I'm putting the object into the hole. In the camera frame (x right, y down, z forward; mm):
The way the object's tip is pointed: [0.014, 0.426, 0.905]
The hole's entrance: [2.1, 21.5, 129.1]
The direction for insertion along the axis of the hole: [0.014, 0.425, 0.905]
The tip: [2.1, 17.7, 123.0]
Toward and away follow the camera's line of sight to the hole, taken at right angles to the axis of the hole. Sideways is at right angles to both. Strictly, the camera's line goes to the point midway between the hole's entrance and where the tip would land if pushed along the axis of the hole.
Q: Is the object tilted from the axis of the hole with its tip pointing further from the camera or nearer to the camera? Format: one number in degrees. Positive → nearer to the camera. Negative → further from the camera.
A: 0

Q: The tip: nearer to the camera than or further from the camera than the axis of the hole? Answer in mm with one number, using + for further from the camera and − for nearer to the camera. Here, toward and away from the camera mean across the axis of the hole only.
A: +0.8

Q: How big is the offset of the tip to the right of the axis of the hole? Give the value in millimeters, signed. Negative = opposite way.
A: 0.0
